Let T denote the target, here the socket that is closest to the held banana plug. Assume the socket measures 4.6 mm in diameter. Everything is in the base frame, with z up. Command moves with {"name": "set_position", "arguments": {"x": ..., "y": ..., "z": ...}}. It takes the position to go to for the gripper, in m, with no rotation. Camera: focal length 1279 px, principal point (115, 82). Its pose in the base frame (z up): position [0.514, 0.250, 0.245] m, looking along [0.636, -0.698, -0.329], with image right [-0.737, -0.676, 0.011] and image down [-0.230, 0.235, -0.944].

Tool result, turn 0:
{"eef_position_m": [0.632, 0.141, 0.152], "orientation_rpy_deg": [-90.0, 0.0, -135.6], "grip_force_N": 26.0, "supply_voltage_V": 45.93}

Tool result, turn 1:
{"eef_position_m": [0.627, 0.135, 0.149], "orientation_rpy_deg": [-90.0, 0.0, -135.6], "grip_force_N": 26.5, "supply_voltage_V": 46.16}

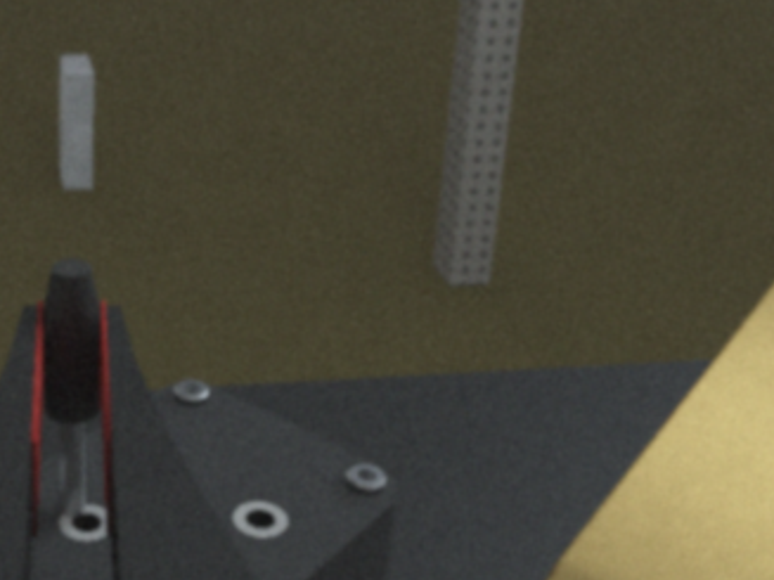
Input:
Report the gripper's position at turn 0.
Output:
[0.632, 0.141, 0.152]
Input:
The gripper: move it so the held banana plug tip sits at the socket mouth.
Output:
{"name": "set_position", "arguments": {"x": 0.624, "y": 0.135, "z": 0.149}}
